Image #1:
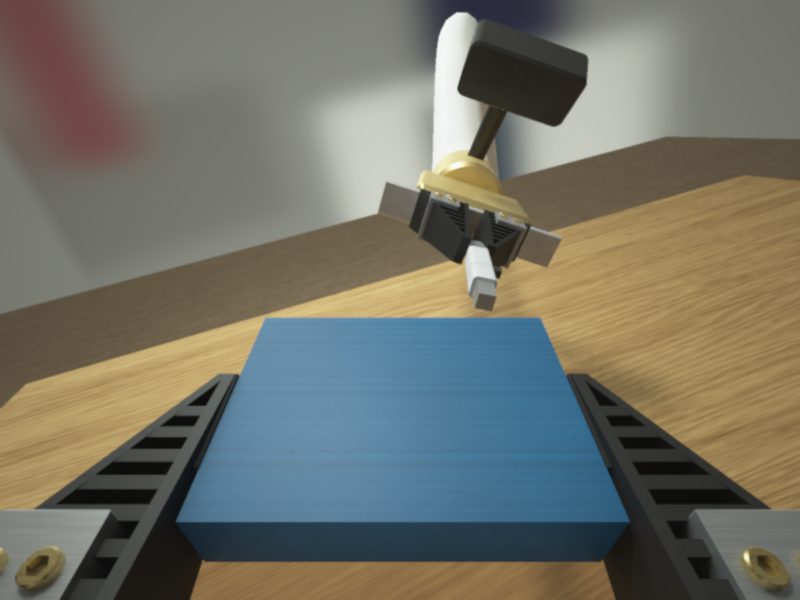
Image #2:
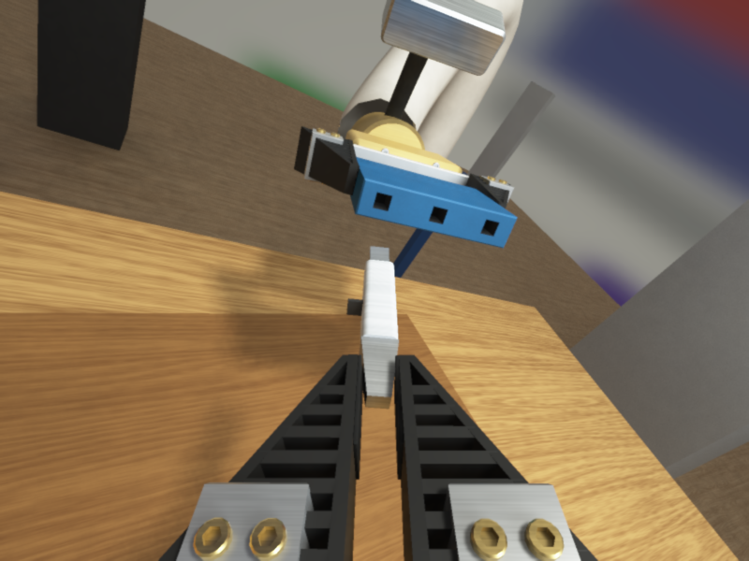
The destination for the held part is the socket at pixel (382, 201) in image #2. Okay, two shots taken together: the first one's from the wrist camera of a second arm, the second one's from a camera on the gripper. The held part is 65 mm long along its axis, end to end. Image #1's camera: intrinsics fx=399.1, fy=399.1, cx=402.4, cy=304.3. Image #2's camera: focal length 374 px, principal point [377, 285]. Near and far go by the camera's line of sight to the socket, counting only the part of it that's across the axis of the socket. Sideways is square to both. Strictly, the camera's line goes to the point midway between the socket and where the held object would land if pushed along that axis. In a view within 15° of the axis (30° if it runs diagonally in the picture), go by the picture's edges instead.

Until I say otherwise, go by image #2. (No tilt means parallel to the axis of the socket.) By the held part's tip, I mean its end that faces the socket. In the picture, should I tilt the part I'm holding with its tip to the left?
Yes

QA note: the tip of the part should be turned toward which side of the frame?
Left

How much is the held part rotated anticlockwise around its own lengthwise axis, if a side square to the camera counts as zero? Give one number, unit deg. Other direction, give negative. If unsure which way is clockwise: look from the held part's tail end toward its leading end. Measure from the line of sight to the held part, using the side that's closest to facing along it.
-7

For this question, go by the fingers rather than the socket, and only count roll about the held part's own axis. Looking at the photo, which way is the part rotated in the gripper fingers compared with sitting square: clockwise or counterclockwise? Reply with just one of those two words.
clockwise

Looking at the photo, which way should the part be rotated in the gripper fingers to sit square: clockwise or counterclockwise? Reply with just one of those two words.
counterclockwise

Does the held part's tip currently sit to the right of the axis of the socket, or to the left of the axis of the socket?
left

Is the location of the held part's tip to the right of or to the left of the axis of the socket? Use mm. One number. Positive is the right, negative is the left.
-10

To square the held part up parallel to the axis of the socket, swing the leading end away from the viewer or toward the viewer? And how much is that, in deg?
away, 4°

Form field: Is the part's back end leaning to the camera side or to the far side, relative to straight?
The back end leans 4° to the far side.

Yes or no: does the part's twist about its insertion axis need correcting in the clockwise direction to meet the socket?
Yes

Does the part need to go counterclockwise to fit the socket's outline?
No

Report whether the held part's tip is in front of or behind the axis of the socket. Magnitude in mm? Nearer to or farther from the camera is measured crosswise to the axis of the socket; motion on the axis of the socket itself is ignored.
behind, 7 mm

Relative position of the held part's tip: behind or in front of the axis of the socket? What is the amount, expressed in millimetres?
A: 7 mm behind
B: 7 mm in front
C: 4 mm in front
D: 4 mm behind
A
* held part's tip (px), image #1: [485, 302]
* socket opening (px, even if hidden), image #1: [498, 337]
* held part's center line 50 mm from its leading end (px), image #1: [476, 255]
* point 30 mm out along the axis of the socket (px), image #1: [481, 279]
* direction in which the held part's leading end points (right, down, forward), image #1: [-0.10, 0.46, -0.88]
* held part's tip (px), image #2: [378, 254]
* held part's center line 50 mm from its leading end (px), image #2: [378, 353]
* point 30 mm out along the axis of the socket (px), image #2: [394, 224]
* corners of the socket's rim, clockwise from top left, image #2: [376, 192], [392, 195], [388, 211], [372, 207]
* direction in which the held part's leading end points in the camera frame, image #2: [0.00, -0.59, 0.81]
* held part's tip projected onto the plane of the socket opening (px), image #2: [368, 225]
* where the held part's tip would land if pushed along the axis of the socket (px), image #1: [503, 366]
